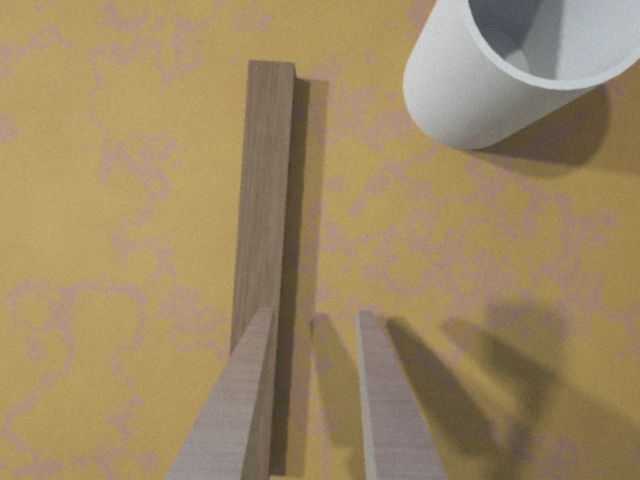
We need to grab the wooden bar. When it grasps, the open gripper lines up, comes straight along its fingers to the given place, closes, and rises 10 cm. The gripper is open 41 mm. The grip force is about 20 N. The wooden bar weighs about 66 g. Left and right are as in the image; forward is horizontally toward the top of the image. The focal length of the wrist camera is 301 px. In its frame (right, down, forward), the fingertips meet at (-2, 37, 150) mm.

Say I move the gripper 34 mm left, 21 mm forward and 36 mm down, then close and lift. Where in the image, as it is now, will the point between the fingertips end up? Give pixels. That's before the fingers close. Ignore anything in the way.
(261, 265)

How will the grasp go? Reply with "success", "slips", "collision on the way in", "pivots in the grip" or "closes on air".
success

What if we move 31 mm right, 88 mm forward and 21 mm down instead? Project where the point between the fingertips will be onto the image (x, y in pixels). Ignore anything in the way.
(370, 150)

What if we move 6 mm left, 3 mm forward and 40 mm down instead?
(306, 294)

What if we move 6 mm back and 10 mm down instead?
(315, 321)

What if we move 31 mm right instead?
(377, 314)

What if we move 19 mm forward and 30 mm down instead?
(316, 269)
